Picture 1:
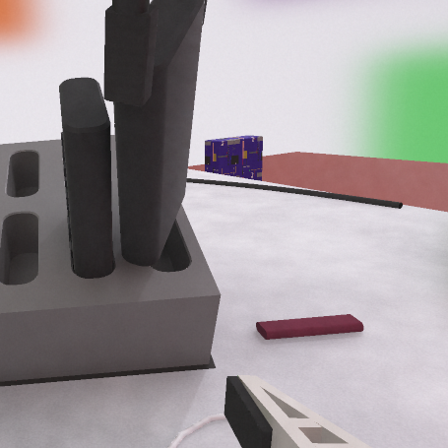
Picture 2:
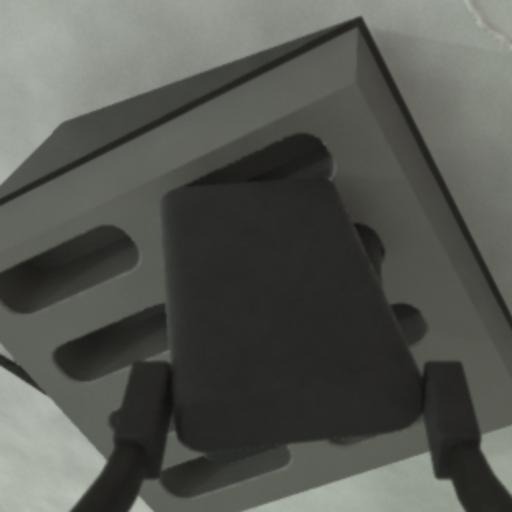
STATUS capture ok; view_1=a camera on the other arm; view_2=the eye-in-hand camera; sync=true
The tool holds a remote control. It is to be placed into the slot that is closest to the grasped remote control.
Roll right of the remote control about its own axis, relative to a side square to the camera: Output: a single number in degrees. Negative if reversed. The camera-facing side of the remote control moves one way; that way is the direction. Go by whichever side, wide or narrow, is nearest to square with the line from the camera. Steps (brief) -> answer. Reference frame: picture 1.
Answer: Across its leading end, its midline runs from (139, 218) to (169, 226)
Square to the camera, that would run from (138, 222) to (170, 223)
So it's rolled about 17° left
Answer: -17

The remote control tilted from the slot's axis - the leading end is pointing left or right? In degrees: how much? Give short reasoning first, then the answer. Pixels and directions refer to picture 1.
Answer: Leading end at (154, 222)
50 mm back along its center line: (157, 124)
If it were straight, that would be at (160, 107)
The difference has a component of 1.4 px left
At about 2.98 px/mm, that's 1.4 / 2.98 = 0.5 mm
Its rear end leans asin(0.5 / 50) = 1° that way, so its leading end points right
Answer: right, 1°

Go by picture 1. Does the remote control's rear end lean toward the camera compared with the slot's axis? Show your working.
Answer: If it were straight, the remote control would be seen about 54° from end-on
It's seen about 41° from end-on
Its rear end leans 54 - 41 = 13° toward the camera, so its leading end points away from the camera
Answer: yes

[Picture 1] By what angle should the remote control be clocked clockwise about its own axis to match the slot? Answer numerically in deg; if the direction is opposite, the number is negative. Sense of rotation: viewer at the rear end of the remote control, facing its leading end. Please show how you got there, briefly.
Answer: Across its leading end, its midline runs from (139, 218) to (169, 226)
Matched to the slot, that would run from (139, 224) to (170, 220)
So it's rolled about 29° clockwise
Answer: -29

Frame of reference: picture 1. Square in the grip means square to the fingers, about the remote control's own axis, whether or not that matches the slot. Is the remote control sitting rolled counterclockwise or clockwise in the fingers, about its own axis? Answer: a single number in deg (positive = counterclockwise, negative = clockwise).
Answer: 0
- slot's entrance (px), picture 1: (160, 232)
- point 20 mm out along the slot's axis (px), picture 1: (162, 192)
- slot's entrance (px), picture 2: (248, 188)
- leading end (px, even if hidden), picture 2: (249, 206)
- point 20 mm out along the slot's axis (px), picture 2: (239, 228)
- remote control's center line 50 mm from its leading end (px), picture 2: (277, 311)
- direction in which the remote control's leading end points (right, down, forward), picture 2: [-0.16, -0.54, 0.83]
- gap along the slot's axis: 5.3 mm
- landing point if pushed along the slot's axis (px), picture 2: (251, 196)
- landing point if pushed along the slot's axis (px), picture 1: (154, 232)

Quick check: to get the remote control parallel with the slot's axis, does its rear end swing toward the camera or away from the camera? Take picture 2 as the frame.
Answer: away

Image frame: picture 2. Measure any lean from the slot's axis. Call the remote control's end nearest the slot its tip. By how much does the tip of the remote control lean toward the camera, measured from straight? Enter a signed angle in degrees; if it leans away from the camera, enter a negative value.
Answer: -6°

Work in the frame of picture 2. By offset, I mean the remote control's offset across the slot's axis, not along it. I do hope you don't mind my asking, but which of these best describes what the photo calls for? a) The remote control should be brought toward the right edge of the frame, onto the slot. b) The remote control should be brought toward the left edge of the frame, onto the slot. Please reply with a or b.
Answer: b

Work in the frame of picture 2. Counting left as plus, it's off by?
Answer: -1.5 mm
